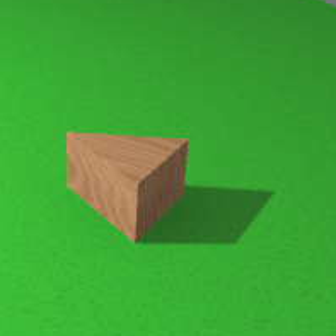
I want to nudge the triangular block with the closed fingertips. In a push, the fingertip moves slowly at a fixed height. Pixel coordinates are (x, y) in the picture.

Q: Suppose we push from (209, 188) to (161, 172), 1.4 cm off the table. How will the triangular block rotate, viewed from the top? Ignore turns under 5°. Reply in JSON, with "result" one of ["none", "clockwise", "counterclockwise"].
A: {"result": "counterclockwise"}
